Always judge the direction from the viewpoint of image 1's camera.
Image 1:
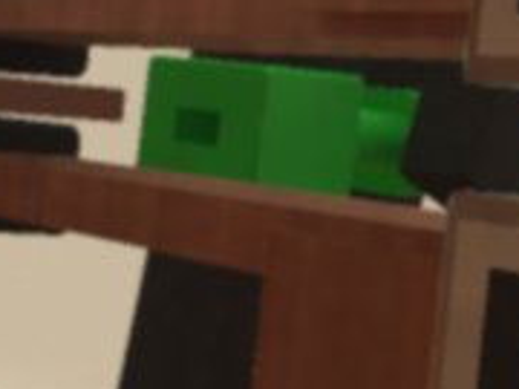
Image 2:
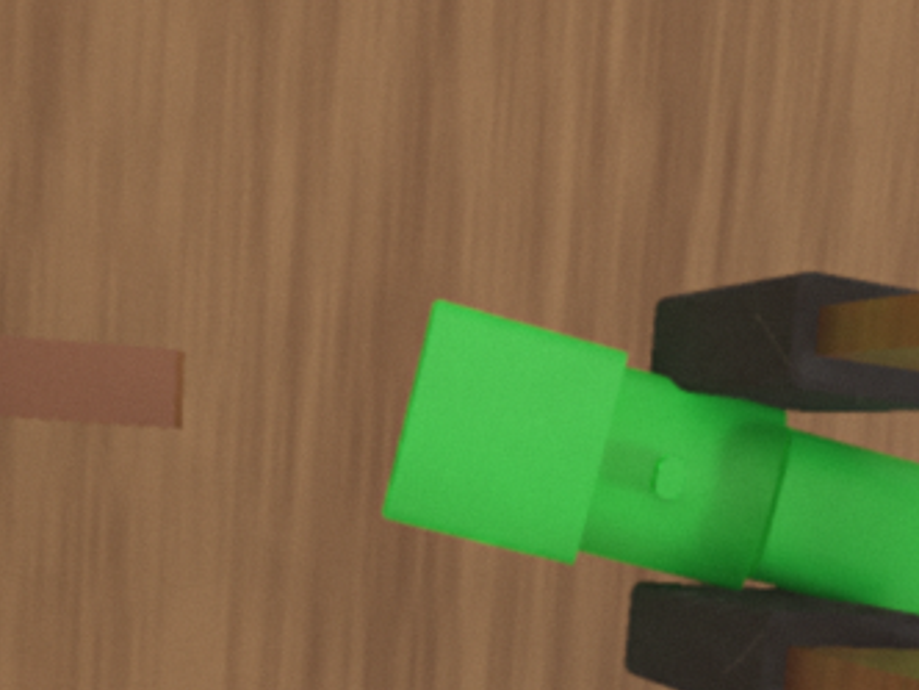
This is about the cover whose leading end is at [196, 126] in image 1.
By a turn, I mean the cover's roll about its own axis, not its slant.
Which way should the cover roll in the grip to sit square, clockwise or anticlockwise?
Anticlockwise
